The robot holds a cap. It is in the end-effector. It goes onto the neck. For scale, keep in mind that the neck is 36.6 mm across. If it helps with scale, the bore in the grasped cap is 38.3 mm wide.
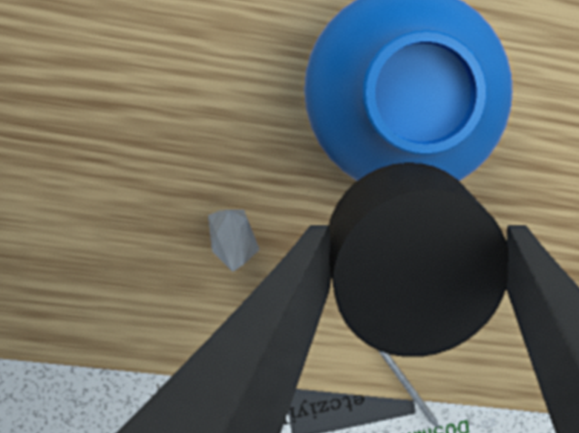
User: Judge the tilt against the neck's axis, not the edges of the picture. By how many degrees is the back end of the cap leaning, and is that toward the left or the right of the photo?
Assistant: 5°, toward the right.
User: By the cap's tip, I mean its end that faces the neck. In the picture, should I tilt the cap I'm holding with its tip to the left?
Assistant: No
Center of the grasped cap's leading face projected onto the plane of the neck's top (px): (397, 221)
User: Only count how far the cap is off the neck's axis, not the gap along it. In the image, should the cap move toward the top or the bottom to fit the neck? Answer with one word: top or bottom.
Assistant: top
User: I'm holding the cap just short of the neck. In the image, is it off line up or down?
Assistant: down
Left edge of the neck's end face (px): (366, 93)
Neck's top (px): (426, 93)
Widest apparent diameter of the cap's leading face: 158 px
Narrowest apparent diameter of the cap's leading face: 142 px
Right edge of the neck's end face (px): (485, 93)
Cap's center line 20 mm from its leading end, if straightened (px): (414, 259)
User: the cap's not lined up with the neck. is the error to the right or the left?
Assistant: to the left
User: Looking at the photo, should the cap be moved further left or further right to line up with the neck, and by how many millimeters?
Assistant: Further right, 8.6 mm
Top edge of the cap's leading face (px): (407, 162)
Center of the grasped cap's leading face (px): (405, 237)
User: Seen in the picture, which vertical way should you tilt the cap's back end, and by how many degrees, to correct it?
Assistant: Up, 9°
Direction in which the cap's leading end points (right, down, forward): [-0.21, -0.23, 0.95]
